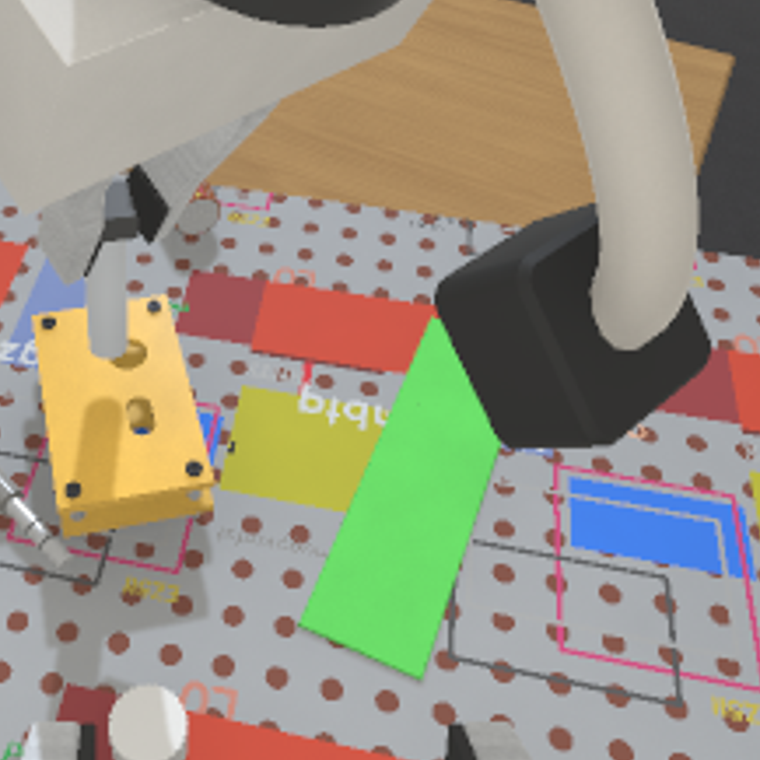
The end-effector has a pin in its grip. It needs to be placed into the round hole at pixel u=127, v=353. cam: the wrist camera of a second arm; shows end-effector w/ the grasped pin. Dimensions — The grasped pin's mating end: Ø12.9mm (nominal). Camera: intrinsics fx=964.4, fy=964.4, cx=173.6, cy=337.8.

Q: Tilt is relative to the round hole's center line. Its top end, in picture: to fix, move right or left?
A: left

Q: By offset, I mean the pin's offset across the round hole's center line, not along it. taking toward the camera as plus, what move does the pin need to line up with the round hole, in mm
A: -7.3 mm

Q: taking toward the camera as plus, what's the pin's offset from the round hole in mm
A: +7.3 mm

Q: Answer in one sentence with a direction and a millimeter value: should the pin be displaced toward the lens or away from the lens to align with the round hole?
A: It should be displaced 7.3 mm away from the lens.

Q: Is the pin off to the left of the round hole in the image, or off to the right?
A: It's off to the left.
